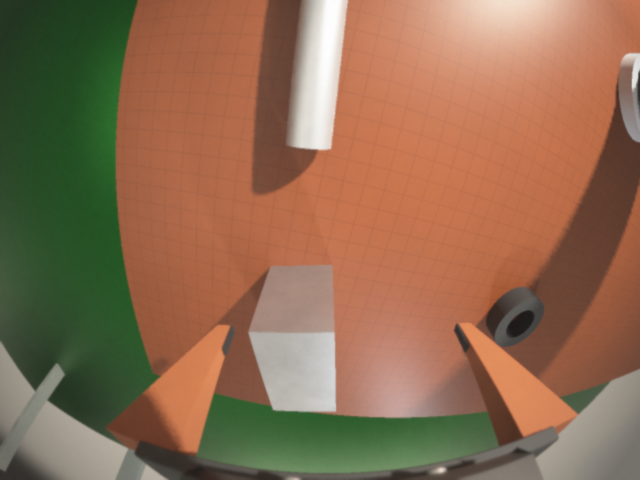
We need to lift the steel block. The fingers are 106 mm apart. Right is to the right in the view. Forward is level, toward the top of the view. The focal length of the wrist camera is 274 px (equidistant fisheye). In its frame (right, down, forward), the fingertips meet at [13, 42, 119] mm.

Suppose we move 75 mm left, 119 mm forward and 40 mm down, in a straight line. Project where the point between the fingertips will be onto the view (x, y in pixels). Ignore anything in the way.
[195, 68]

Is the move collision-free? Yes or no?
Yes
